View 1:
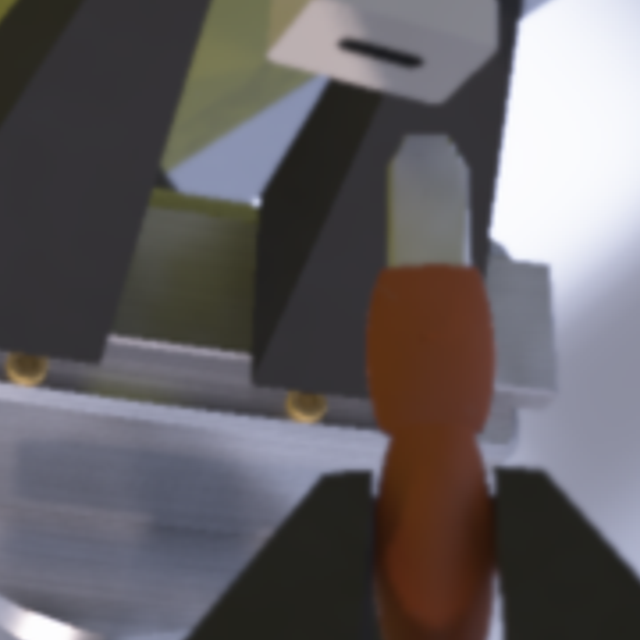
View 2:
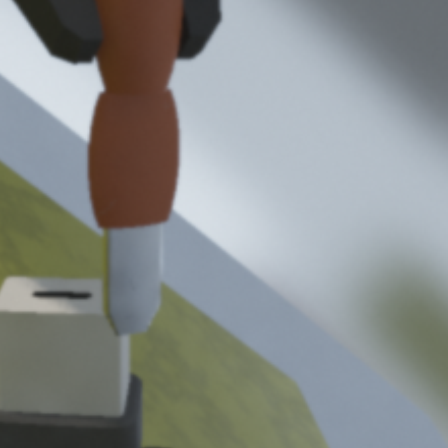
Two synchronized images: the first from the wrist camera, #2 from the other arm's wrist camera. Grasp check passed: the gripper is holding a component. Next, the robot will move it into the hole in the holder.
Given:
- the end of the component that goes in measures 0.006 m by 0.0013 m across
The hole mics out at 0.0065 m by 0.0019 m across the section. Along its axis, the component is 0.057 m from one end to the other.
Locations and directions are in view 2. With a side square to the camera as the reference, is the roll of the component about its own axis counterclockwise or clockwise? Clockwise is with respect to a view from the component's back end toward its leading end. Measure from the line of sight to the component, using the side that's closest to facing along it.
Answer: counterclockwise
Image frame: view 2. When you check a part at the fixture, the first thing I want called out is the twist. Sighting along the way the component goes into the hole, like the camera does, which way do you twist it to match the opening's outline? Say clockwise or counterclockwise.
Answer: clockwise
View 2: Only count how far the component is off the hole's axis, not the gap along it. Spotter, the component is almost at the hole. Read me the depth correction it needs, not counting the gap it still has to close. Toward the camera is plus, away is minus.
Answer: -9.9 mm
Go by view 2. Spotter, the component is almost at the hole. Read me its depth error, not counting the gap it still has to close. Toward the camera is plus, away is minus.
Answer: +9.9 mm
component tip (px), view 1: (426, 137)
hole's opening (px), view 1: (380, 53)
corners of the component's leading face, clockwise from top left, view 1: (404, 135), (447, 134), (447, 138), (404, 139)
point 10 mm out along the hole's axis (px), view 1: (376, 182)
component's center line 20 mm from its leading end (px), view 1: (431, 387)
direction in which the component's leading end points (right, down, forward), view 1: [-0.01, -0.84, 0.54]
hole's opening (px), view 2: (61, 294)
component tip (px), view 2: (130, 332)
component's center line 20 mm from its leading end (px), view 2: (135, 127)
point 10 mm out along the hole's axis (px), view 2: (58, 205)
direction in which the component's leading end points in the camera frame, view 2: [0.01, 0.96, 0.29]
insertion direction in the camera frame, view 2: [0.04, 0.95, 0.31]
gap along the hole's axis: 0.2 mm
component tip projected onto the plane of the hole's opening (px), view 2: (130, 334)
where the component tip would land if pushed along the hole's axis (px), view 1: (426, 134)
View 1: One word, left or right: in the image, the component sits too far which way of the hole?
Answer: right
